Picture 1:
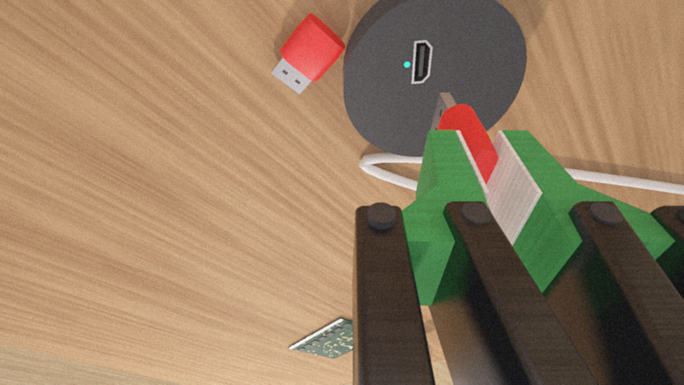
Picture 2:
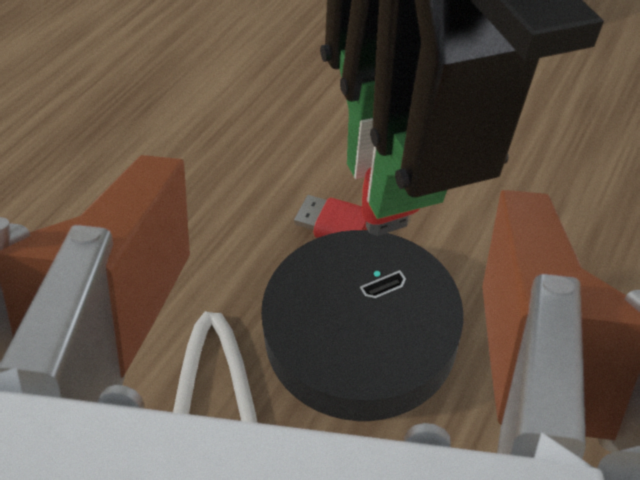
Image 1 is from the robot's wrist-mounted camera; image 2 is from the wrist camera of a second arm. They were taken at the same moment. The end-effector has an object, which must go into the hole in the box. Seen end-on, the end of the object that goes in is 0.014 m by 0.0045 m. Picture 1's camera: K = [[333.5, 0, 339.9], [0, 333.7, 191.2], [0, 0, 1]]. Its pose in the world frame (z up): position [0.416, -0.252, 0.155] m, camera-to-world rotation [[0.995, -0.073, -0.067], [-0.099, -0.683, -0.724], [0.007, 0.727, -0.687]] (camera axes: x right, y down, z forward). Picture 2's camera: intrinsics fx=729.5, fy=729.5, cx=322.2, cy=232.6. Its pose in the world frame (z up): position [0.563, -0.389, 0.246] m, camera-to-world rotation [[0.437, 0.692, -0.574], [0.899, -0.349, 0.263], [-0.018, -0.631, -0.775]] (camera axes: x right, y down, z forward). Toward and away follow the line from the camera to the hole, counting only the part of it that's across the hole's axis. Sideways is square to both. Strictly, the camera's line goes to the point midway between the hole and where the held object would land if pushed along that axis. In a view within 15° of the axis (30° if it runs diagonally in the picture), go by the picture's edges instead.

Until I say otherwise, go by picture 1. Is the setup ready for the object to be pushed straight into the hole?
No. Tilt the object's tail end 3° to the left and 4° nearer to the camera, pivoting on its leading end. Twist it 6° anticlockwise, as seen from its tail end. Then guide it straight in.
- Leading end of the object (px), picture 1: (441, 113)
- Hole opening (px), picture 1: (421, 62)
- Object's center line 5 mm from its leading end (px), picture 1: (446, 123)
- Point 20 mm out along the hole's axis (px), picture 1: (432, 91)
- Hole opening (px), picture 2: (384, 285)
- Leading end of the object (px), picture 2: (389, 226)
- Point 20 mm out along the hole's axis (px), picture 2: (387, 249)
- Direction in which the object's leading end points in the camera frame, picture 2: [0.01, 0.56, 0.83]
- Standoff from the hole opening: 32.2 mm
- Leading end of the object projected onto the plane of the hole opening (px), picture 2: (384, 285)
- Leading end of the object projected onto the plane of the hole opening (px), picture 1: (422, 62)
